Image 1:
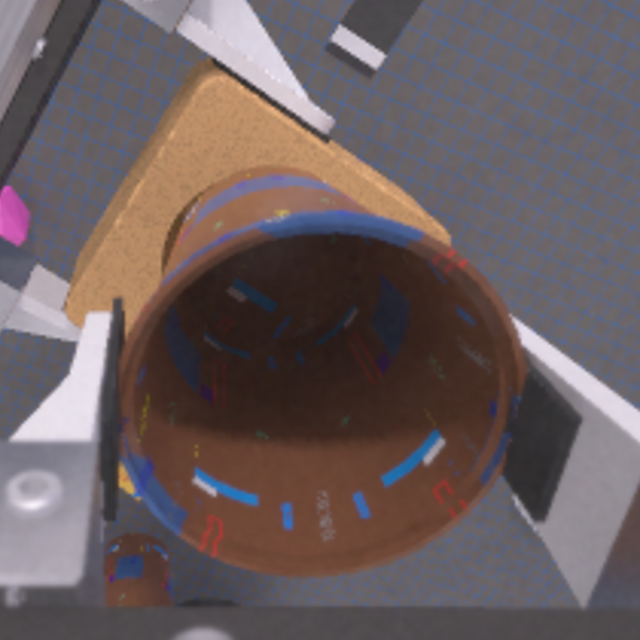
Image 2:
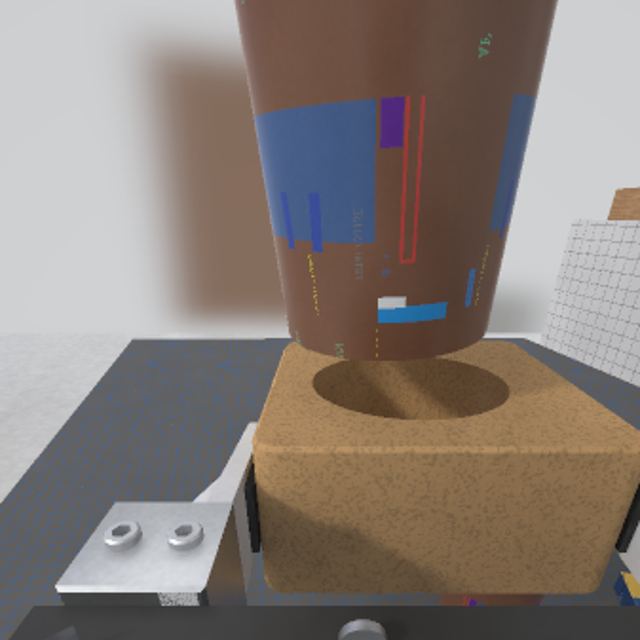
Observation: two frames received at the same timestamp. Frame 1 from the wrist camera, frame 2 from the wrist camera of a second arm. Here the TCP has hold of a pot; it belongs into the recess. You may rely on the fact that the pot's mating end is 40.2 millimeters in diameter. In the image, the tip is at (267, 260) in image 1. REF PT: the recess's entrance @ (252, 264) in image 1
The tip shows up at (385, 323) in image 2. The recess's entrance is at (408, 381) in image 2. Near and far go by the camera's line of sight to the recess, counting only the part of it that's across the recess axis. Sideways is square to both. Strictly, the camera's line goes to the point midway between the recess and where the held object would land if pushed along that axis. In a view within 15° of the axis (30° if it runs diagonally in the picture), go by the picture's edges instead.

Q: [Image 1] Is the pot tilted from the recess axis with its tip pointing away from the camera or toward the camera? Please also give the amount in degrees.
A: 6° away

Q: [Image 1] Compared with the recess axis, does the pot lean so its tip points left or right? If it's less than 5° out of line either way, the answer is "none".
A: none

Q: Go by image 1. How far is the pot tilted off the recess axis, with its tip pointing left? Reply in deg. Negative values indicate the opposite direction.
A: -1

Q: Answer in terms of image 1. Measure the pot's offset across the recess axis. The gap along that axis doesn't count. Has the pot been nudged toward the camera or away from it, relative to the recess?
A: Toward it
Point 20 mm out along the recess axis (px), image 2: (415, 287)
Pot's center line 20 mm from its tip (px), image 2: (388, 214)
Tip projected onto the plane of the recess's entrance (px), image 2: (382, 384)
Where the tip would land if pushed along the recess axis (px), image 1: (259, 239)

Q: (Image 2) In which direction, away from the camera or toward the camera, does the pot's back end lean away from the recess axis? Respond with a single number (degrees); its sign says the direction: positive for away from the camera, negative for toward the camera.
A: -6

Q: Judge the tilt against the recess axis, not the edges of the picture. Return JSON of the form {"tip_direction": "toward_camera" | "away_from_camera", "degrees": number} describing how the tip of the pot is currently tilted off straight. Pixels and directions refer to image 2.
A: {"tip_direction": "away_from_camera", "degrees": 6}

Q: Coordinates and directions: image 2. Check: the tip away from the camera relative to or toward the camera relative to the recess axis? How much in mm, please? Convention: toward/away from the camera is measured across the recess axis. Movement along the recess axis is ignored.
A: 3.1 mm toward

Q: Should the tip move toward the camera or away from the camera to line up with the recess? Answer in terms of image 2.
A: Away
